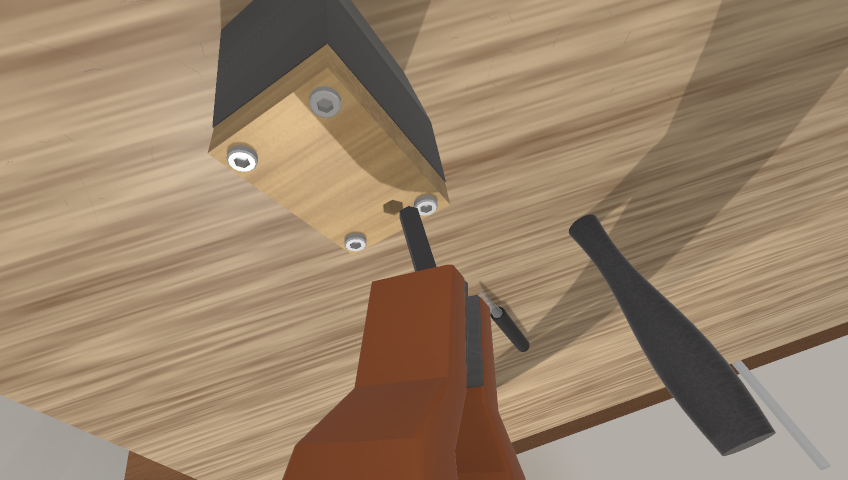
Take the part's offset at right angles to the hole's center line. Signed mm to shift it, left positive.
3.9 mm

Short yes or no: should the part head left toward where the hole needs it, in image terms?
Yes

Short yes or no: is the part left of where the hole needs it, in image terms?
No

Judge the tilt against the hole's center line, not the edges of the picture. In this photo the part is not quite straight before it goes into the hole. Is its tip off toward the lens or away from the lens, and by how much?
Toward the lens, 4.1°

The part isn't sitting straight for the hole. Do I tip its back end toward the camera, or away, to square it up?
Toward

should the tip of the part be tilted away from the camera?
yes

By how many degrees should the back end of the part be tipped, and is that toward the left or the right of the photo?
6.3°, toward the left.

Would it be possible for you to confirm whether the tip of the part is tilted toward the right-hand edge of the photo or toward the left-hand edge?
It is tilted toward the left-hand edge.

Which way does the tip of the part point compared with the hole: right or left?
Left

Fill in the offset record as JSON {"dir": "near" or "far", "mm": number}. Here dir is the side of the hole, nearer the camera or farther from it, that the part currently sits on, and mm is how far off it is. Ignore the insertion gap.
{"dir": "near", "mm": 8.2}

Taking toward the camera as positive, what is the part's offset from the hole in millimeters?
8.2 mm

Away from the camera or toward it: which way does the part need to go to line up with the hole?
away
